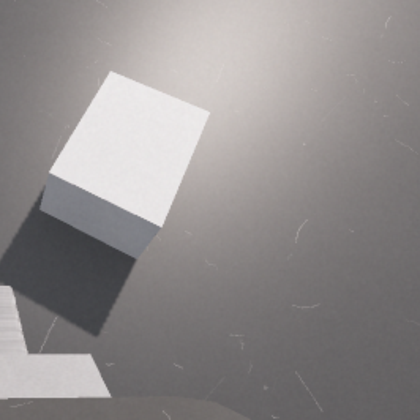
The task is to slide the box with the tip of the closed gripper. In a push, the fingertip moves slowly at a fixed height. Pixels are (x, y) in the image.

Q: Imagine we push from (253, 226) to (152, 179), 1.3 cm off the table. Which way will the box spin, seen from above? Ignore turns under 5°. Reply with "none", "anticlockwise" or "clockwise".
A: none

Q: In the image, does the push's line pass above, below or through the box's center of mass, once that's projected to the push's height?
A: Through it

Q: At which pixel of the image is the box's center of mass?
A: (123, 161)
